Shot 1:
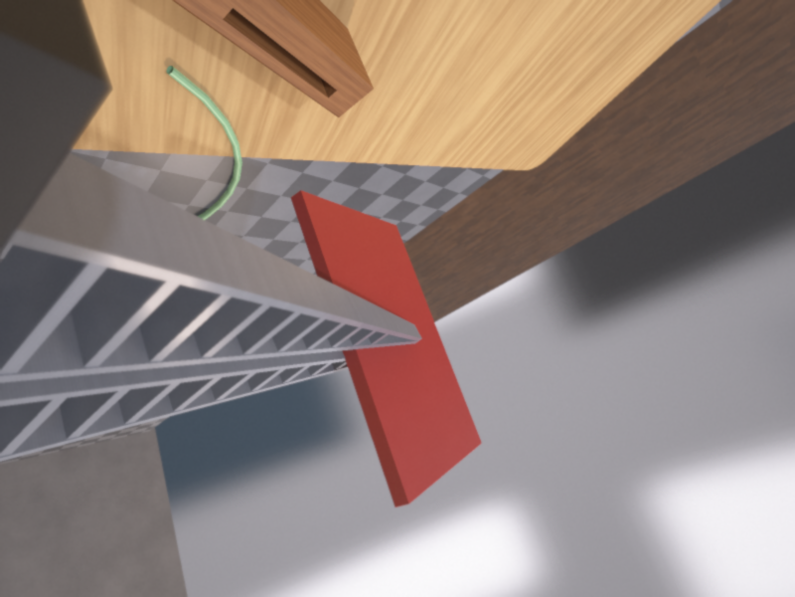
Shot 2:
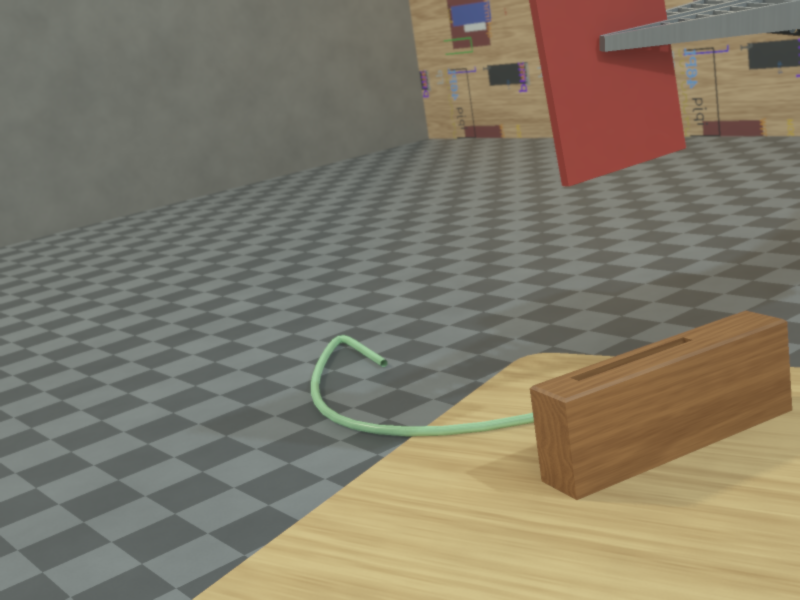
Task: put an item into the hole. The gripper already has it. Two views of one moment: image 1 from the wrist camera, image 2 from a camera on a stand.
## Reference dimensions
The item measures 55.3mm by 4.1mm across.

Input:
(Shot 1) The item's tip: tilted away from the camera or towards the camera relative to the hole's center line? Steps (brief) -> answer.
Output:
If it were straight, the item would be seen about 61° from end-on
It's seen about 65° from end-on
Its tail end leans 65 - 61 = 4° away from the camera, so its tip points towards the camera
Answer: towards
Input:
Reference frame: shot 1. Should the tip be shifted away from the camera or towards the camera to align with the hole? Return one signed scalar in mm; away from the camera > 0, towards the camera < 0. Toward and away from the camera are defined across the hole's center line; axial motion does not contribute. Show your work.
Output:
Shot 1: tip at (351, 213), hole at (287, 59)
Shot 2: tip at (625, 166), hole at (632, 358)
Let g be the gap along the axis, d the offset away from shot 1's camera, and s the offset to the right in shot 1
s ≈ 2.3 mm
In shot 1 it looks 48.0 mm out along the axis: 0.68 g + 0.73 d - 0.01 s = 48.0
In shot 2 it looks 69.9 mm out along the axis: 0.94 g - 0.06 d - 0.33 s = 69.9
Solving: g = 74.9 mm, d = -4.0 mm
Answer: +4.0
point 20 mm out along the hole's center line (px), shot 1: (302, 98)
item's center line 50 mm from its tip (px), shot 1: (403, 352)
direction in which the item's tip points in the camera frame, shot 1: [-0.35, -0.91, 0.22]
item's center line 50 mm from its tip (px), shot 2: (603, 29)
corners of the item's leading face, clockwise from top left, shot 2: (561, 186), (678, 148), (686, 148), (568, 186)
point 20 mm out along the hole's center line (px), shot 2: (627, 309)
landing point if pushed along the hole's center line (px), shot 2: (644, 358)
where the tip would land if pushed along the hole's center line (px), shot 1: (290, 49)
